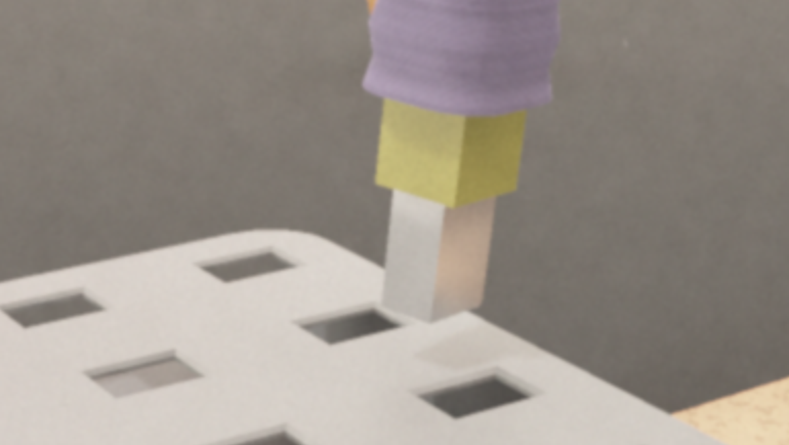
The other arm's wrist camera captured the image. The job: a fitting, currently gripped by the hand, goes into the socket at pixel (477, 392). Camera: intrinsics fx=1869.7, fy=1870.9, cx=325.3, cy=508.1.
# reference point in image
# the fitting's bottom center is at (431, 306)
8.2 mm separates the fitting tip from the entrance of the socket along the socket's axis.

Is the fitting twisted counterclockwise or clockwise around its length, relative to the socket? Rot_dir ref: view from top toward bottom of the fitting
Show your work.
Across its bottom, its midline runs from (408, 298) to (454, 315)
Matched to the socket, that would run from (415, 297) to (447, 316)
So it's rolled about 19° counterclockwise
Answer: Counterclockwise

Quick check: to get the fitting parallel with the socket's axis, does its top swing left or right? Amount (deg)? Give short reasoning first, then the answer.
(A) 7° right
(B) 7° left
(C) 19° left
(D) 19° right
Bottom at (431, 306)
30 mm back along its center line: (456, 102)
If it were straight, that would be at (432, 102)
The difference has a component of 24.4 px right
At about 7.25 px/mm, that's 24.4 / 7.25 = 3.4 mm
Its top leans asin(3.4 / 30) = 7° that way, so its bottom points left
Answer: B

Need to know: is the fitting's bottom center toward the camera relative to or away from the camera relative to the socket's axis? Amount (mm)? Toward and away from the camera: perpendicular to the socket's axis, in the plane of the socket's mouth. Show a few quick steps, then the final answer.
Bottom at (431, 306), socket at (477, 392)
Gap along the axis ≈ 8.2 mm
Pushed straight in, it lands at (431, 359)
Its miss has a component of 32.6 px away from the camera
Scale that way ≈ 2.7 px/mm
Offset = 32.6 / 2.7 = 12.1 mm
Answer: 12.1 mm away

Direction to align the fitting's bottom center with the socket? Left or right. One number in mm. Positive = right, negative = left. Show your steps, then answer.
Bottom at (431, 306), socket at (477, 392)
Gap along the axis ≈ 8.2 mm
Pushed straight in, it lands at (431, 359)
Its miss has a component of 46.1 px left
Scale that way ≈ 6.95 px/mm
Offset = 46.1 / 6.95 = 6.6 mm
Answer: 6.6

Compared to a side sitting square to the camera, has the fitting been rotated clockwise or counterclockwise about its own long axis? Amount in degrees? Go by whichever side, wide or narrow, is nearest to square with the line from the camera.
34° clockwise

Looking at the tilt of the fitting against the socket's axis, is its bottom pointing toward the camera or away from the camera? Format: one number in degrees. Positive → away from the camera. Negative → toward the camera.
-1
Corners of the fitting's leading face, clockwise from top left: (383, 307), (432, 290), (478, 306), (429, 324)
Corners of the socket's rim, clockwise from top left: (413, 391), (496, 368), (540, 392), (456, 416)
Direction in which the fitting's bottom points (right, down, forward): [-0.09, 0.89, 0.44]
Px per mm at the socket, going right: 7.1
